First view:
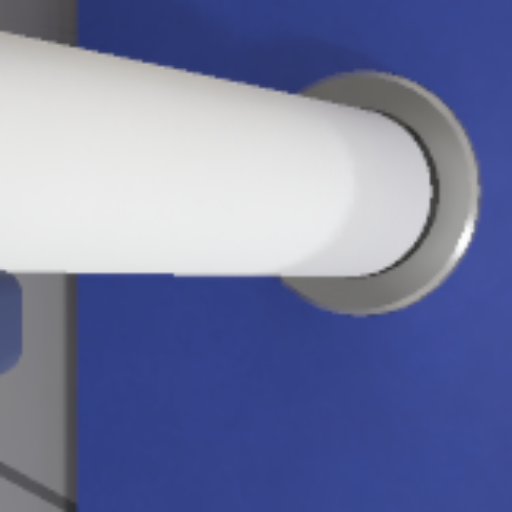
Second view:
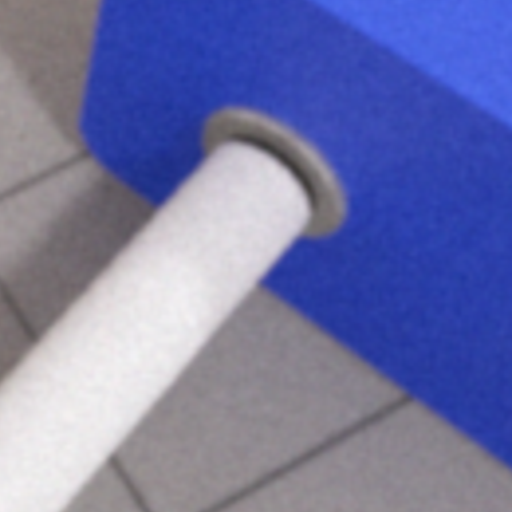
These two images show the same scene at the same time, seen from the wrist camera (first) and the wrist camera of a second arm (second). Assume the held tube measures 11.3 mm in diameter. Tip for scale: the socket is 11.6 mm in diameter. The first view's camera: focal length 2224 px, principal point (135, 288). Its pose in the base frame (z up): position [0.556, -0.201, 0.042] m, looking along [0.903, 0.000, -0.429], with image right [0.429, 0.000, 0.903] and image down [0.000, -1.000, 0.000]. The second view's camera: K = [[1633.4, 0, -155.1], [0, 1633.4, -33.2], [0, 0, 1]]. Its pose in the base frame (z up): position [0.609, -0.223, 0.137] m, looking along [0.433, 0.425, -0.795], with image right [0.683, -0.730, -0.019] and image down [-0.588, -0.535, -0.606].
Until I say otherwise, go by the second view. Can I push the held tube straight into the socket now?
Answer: Yes. It's lined up and straight, so guide it straight in.
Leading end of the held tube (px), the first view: (350, 192)
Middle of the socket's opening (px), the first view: (357, 192)
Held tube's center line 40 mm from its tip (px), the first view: (80, 162)
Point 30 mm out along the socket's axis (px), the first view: (173, 171)
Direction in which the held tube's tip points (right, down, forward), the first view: [0.43, 0.00, 0.90]
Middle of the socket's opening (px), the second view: (268, 177)
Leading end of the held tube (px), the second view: (260, 187)
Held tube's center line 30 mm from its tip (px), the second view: (76, 394)
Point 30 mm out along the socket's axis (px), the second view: (86, 382)
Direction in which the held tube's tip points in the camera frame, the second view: [0.68, -0.59, 0.43]
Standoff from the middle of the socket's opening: 1.6 mm
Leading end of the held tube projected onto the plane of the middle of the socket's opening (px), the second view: (268, 177)
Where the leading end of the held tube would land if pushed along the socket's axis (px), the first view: (358, 193)
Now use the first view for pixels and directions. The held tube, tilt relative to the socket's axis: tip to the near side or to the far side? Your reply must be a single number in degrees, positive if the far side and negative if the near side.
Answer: 0
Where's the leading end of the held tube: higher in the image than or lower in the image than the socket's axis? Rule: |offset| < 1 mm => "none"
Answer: none
